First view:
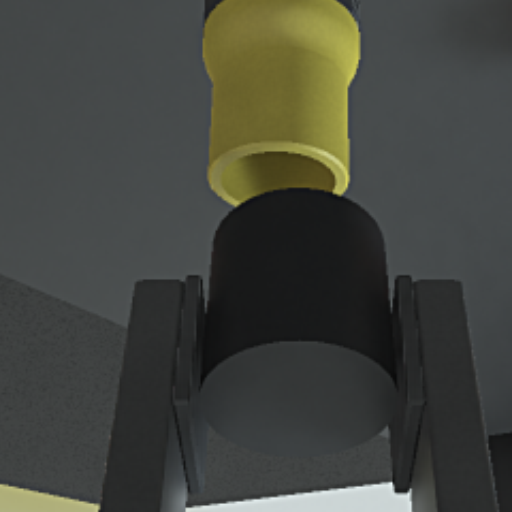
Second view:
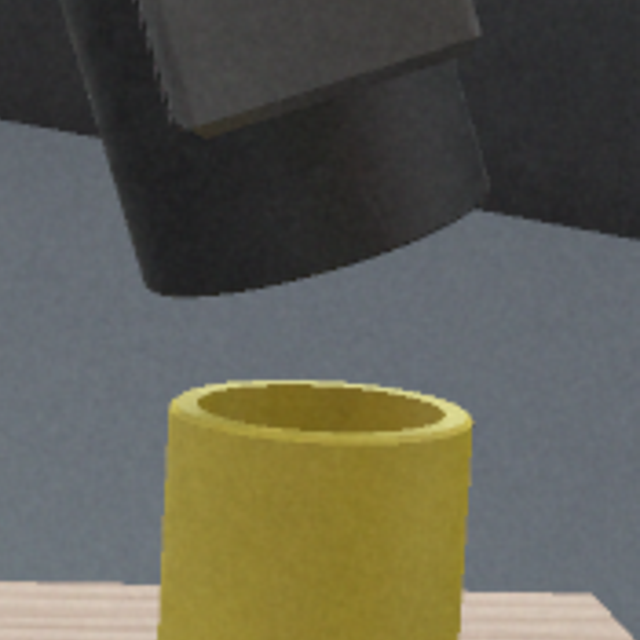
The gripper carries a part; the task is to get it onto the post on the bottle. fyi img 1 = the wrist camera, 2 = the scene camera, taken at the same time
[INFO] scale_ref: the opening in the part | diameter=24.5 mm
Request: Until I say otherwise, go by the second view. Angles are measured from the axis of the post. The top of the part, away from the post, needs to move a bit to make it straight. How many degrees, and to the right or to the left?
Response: 18.7° to the right

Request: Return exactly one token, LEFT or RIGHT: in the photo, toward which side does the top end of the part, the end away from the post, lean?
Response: LEFT

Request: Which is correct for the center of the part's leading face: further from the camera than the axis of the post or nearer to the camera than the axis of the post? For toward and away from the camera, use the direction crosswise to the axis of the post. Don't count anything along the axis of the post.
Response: further

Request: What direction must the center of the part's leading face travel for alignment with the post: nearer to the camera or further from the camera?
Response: nearer

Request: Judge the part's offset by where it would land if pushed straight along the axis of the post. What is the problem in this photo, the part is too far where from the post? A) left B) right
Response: A

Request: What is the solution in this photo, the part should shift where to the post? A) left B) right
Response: B

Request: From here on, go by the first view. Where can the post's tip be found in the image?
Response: (278, 182)

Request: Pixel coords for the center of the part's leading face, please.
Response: (298, 252)

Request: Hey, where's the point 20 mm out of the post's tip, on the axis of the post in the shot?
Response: (275, 293)

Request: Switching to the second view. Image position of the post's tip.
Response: (320, 408)

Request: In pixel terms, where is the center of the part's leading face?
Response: (316, 237)

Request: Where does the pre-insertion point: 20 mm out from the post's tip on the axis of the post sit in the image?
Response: (335, 155)

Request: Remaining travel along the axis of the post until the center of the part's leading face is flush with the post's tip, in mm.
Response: 12.9 mm

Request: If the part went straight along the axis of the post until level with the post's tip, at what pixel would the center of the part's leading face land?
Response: (307, 399)

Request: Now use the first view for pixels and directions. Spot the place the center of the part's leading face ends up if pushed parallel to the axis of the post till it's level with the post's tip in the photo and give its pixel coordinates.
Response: (299, 181)

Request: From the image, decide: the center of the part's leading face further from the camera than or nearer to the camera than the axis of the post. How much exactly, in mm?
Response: nearer, 0.4 mm
